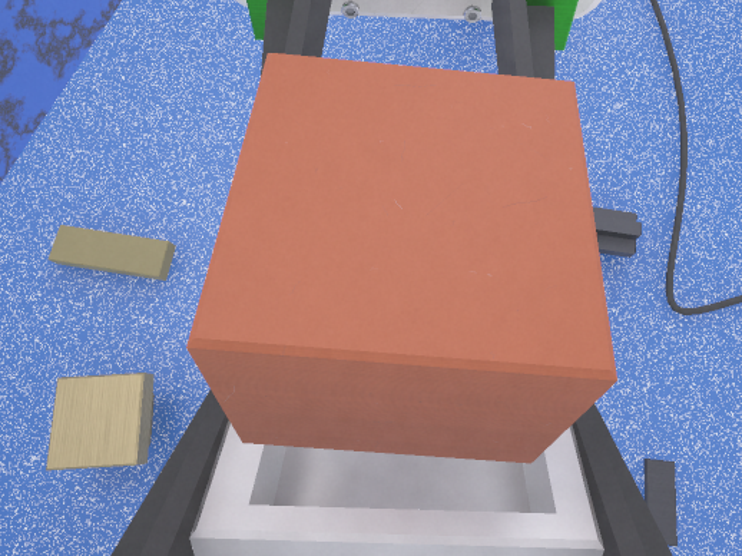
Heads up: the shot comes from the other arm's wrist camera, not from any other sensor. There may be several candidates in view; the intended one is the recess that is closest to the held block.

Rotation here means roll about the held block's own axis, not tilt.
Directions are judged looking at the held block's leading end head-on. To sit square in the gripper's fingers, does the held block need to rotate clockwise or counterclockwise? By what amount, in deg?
Clockwise, 2°
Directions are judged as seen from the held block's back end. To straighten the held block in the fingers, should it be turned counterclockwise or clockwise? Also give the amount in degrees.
Counterclockwise, 2°
